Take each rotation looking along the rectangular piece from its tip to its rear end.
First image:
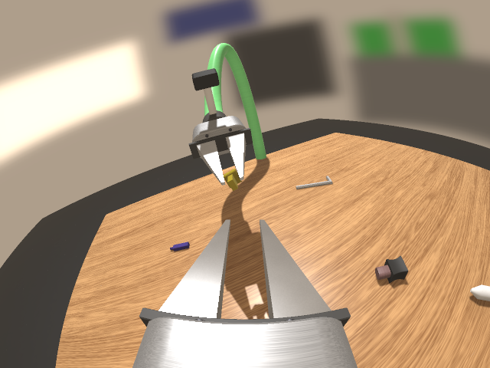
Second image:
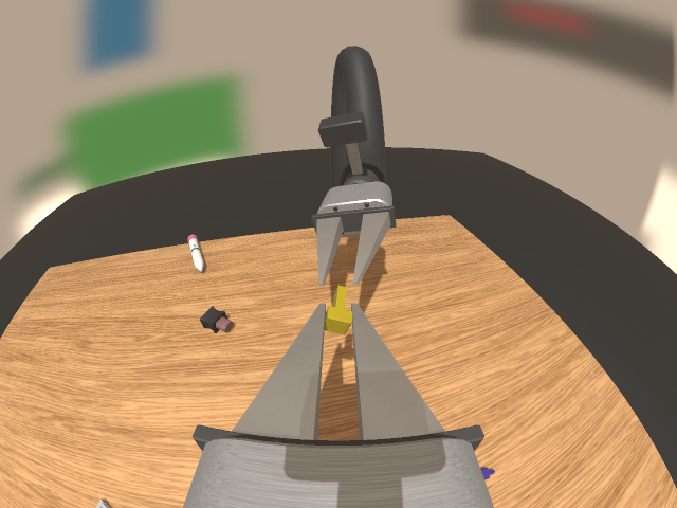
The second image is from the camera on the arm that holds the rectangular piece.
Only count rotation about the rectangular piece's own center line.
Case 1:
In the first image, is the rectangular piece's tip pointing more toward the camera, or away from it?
Toward
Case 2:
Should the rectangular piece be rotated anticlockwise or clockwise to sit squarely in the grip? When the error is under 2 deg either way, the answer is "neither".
Clockwise
